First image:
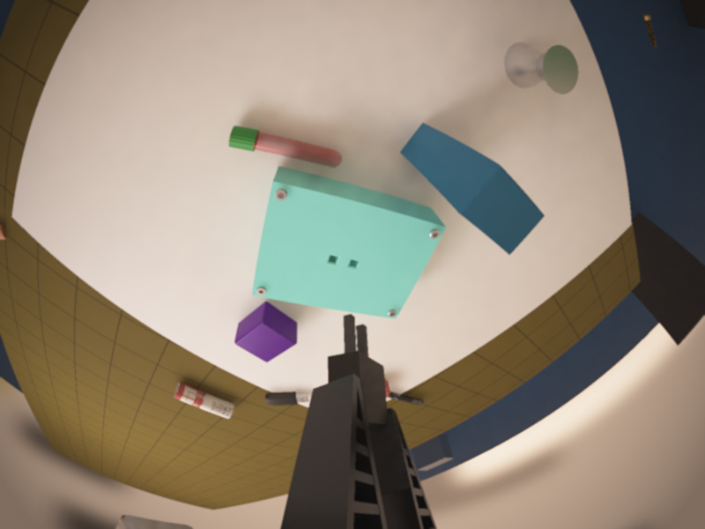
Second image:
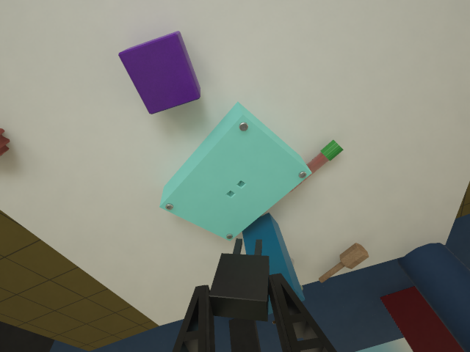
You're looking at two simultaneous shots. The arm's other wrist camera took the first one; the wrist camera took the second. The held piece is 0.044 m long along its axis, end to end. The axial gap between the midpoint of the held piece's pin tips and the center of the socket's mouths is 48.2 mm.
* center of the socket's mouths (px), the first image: [343, 262]
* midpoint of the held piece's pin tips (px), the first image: [355, 321]
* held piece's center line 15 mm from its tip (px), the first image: [357, 354]
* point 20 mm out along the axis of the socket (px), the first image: [347, 284]
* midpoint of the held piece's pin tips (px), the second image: [249, 241]
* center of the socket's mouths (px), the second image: [235, 189]
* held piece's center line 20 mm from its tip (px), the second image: [245, 266]
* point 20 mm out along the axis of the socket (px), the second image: [239, 207]
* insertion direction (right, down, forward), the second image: [-0.12, -0.58, 0.81]
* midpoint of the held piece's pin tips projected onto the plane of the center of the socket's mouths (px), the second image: [238, 191]
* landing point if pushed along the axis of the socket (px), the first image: [344, 257]

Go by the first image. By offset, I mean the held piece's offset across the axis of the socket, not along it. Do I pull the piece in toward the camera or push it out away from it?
Push it out away from the camera, 2.7 mm.

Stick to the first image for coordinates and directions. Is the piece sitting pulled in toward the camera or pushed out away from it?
Pulled in toward the camera, 2.7 mm.

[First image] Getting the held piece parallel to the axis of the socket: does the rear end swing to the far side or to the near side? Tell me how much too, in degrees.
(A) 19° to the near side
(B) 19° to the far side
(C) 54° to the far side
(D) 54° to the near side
A

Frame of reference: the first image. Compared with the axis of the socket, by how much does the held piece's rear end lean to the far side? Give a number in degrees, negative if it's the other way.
+19

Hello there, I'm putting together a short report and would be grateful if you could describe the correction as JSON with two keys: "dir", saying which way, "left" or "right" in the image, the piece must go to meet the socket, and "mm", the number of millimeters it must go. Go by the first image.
{"dir": "left", "mm": 0.9}

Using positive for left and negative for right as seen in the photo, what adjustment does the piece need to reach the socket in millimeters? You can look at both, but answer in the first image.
+0.9 mm

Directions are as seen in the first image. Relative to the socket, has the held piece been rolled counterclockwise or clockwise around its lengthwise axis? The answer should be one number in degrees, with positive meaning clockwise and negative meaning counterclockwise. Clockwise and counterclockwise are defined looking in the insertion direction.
+43

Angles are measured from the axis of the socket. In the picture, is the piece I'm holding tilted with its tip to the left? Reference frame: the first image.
No

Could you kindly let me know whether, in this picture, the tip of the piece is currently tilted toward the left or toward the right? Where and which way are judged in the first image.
The tip is tilted toward the right.

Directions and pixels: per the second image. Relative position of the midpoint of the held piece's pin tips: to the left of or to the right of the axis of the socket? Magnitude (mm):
right, 2.1 mm

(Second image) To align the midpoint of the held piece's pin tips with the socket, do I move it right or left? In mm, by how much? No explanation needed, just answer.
left, 2.1 mm

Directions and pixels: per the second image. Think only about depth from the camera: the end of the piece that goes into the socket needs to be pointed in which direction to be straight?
Toward the camera

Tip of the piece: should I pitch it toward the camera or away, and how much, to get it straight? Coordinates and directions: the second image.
Toward, 14°
